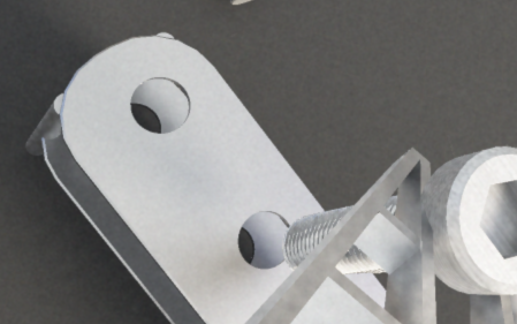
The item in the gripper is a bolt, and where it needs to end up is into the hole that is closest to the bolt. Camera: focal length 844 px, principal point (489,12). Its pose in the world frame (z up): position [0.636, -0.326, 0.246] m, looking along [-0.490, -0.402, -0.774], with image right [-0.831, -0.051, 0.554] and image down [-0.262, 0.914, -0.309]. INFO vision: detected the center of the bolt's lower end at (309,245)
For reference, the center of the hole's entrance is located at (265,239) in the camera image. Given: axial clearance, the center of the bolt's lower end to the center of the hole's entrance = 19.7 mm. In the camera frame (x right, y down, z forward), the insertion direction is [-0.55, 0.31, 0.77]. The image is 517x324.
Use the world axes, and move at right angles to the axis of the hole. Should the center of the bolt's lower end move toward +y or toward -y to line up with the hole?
-y

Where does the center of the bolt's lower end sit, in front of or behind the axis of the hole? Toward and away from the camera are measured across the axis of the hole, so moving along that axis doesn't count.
Behind

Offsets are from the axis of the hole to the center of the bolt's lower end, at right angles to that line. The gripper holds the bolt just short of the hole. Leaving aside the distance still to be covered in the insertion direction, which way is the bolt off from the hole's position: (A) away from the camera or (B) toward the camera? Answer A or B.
A

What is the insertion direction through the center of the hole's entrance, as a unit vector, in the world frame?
[0.00, 0.00, -1.00]

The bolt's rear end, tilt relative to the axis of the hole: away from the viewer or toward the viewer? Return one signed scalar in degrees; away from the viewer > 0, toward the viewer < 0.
-3

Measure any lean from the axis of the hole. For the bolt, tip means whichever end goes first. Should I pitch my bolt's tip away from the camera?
No.

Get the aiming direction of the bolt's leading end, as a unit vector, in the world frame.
[-0.03, -0.05, -1.00]

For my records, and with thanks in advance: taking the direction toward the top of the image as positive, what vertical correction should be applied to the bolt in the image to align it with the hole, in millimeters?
+3 mm

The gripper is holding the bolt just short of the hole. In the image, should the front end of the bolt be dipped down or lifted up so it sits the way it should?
down

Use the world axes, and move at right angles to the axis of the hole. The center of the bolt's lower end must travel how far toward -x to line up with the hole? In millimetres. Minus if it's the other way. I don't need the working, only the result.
-2
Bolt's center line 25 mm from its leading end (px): (359,238)
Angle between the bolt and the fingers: 44°
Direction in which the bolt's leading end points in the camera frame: [-0.52, 0.27, 0.81]
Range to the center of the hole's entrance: 19.6 cm
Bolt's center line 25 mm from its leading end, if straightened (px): (364,231)
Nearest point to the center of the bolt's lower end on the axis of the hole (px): (300,229)
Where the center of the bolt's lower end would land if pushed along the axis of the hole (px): (274,254)
